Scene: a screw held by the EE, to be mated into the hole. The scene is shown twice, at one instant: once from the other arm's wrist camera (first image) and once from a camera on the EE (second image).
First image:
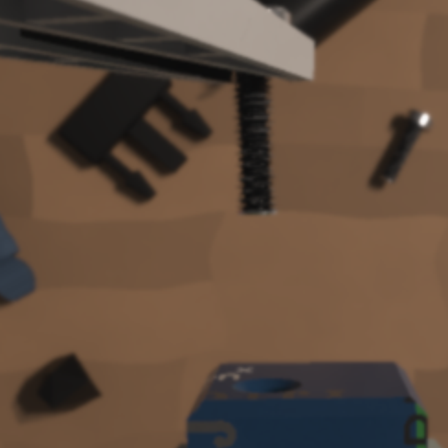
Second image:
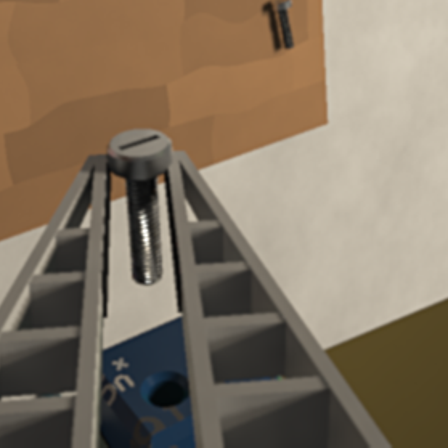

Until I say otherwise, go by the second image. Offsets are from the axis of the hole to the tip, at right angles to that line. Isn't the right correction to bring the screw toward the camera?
Yes
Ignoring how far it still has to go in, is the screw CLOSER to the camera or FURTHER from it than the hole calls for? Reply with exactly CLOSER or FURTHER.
FURTHER
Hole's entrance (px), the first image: [267, 385]
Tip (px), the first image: [257, 213]
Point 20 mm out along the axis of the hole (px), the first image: [266, 245]
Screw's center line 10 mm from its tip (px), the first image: [254, 143]
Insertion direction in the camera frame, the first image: [-0.01, 0.99, 0.12]
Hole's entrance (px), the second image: [166, 388]
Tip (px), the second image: [147, 276]
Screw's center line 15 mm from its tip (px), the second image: [143, 207]
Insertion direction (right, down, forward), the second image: [0.01, 0.94, 0.33]
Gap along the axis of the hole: 24.4 mm
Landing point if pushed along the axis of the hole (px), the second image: [152, 382]
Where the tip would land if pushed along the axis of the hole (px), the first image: [259, 380]
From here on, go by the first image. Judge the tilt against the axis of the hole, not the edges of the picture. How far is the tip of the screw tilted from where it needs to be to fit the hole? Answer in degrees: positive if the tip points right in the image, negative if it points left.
+2°
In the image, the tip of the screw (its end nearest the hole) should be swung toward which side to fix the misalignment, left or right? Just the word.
left
